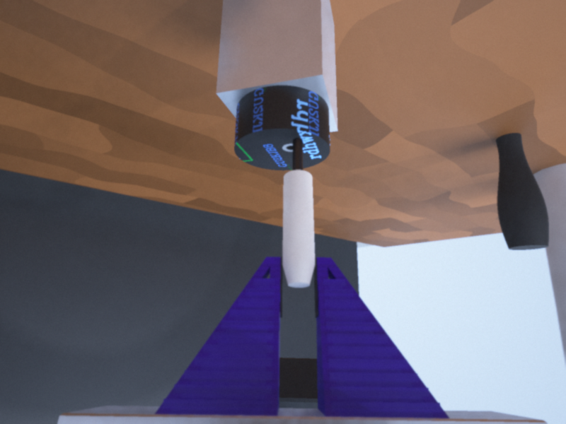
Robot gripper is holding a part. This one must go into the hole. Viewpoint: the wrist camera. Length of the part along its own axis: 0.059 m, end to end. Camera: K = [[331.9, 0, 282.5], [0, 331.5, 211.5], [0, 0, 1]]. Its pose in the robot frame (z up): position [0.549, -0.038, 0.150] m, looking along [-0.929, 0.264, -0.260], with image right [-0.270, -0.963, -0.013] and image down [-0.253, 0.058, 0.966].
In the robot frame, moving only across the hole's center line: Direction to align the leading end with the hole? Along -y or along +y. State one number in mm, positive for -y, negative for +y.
-5
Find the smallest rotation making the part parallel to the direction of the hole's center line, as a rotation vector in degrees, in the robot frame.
[-3, -11, 0]
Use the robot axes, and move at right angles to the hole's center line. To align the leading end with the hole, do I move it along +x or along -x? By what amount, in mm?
-x, 10 mm
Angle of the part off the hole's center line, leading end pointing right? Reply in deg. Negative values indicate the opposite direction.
-0.4
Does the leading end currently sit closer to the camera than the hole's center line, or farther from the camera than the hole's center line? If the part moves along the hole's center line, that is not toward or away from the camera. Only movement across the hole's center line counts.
closer
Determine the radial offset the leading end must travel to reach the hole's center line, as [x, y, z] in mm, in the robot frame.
[-9.7, 5.2, 0.0]
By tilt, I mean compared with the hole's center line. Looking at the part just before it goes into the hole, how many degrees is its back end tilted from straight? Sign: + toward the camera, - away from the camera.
+11.2°
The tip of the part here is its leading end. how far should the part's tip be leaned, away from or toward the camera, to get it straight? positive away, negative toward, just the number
-11.2°
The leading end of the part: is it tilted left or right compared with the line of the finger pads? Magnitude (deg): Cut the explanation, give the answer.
0.0 degrees
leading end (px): (297, 139)
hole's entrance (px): (291, 147)
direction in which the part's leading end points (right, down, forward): [0.01, -0.90, 0.44]
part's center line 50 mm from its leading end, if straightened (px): (297, 264)
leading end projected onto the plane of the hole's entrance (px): (297, 135)
